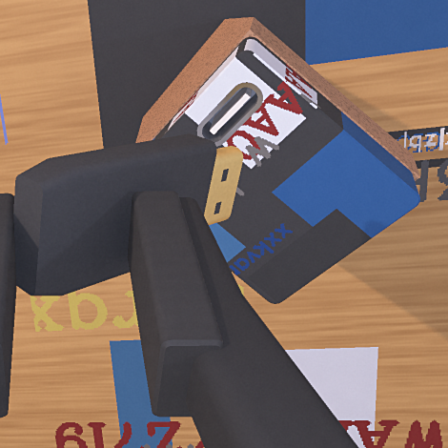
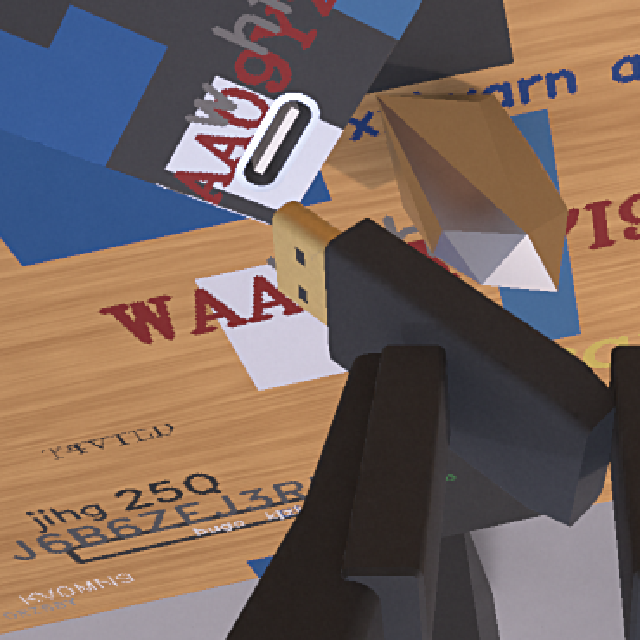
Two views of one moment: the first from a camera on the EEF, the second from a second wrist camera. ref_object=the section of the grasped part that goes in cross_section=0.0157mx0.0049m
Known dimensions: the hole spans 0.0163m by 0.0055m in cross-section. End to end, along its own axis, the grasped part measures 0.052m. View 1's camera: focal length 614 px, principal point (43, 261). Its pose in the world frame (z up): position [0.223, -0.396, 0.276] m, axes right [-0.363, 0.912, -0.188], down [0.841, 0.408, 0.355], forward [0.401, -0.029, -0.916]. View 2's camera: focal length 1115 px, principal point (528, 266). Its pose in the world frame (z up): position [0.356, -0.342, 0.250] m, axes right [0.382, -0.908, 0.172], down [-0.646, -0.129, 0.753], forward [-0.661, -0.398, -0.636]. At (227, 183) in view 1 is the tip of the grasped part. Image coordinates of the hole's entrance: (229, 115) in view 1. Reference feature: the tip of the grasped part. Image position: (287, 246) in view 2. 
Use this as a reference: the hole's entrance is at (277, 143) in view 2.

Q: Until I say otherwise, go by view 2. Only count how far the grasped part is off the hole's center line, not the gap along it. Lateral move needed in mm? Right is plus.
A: 3 mm

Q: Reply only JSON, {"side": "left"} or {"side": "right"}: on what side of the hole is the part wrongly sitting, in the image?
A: {"side": "left"}

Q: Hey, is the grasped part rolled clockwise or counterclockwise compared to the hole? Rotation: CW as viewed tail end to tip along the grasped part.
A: counterclockwise

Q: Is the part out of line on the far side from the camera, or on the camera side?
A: On the camera side, 3 mm.

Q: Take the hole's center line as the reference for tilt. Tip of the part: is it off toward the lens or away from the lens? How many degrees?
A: Toward the lens, 13°

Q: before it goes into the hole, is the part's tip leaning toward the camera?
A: yes

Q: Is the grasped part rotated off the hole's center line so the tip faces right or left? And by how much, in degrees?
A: 30 deg left

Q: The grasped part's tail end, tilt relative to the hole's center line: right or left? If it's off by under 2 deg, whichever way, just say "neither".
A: right
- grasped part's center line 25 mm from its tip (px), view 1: (144, 205)
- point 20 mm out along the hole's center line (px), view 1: (220, 146)
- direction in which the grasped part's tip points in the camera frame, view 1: [0.78, -0.23, 0.58]
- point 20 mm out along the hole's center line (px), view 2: (298, 212)
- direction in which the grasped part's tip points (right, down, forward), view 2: [-0.77, -0.49, 0.41]
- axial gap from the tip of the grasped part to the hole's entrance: 32 mm
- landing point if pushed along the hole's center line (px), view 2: (254, 130)
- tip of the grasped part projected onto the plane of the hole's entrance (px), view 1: (240, 128)

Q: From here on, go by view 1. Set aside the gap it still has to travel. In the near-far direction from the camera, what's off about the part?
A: It's too far from the camera.

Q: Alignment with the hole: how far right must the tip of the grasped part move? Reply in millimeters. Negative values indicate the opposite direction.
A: -3
